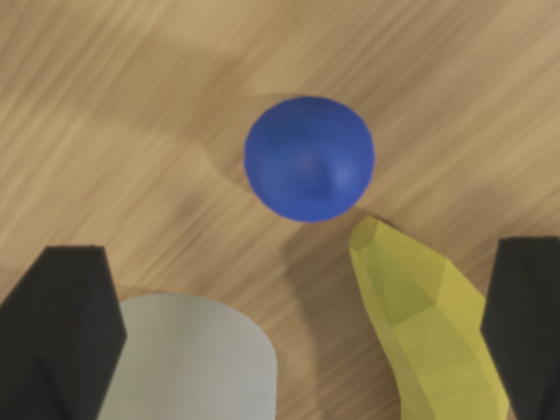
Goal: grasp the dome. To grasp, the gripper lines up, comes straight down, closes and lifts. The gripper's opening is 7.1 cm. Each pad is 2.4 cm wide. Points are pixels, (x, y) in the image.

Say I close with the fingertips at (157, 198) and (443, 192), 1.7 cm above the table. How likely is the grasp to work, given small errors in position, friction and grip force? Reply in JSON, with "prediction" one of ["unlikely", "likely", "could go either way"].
{"prediction": "unlikely"}
